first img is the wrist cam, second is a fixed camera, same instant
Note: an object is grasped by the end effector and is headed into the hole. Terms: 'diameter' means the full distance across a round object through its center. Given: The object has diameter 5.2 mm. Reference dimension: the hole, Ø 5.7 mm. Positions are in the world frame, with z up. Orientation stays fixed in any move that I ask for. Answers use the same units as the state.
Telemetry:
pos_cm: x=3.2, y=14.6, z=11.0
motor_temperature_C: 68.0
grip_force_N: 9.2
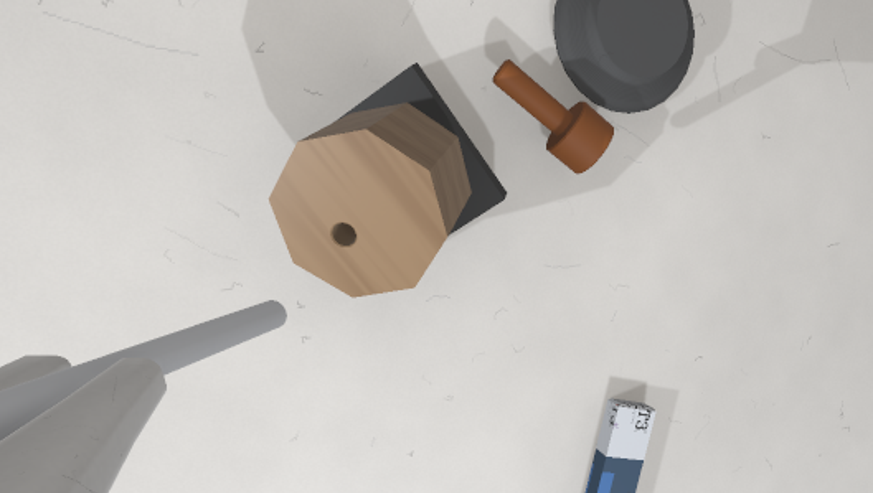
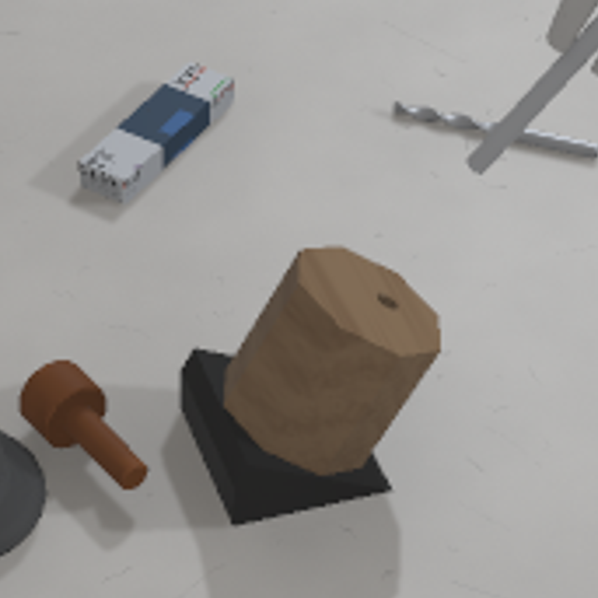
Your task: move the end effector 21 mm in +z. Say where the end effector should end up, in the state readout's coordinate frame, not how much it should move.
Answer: x=3.2, y=14.6, z=13.1
